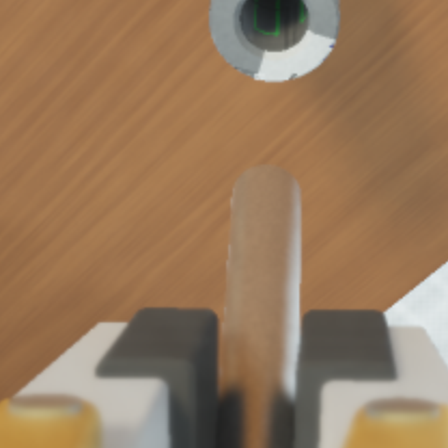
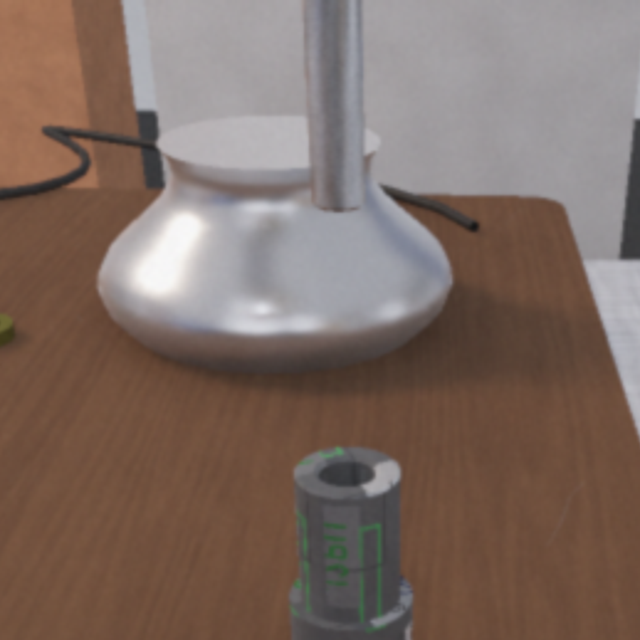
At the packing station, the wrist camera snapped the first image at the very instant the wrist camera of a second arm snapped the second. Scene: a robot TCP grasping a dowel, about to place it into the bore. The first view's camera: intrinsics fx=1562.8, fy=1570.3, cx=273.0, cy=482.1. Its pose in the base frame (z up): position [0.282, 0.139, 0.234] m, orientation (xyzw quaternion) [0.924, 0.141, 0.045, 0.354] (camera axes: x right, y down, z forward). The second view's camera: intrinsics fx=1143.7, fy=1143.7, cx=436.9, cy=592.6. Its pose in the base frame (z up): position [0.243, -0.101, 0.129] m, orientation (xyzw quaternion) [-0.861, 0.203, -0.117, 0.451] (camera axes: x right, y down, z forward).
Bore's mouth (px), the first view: [274, 22]
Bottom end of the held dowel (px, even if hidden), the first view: [266, 192]
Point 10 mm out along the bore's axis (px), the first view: [272, 57]
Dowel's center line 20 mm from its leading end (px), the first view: [262, 296]
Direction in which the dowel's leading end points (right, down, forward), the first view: [0.02, -0.67, 0.75]
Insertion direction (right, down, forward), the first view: [0.02, -0.67, 0.75]
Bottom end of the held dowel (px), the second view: [338, 205]
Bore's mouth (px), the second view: [347, 470]
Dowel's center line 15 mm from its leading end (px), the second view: [334, 90]
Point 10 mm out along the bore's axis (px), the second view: [345, 413]
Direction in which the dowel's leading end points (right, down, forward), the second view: [-0.02, 0.82, 0.57]
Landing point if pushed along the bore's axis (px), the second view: [346, 470]
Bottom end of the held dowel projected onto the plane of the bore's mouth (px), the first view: [273, 22]
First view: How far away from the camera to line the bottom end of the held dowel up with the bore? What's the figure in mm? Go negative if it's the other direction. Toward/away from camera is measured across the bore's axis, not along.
0.0
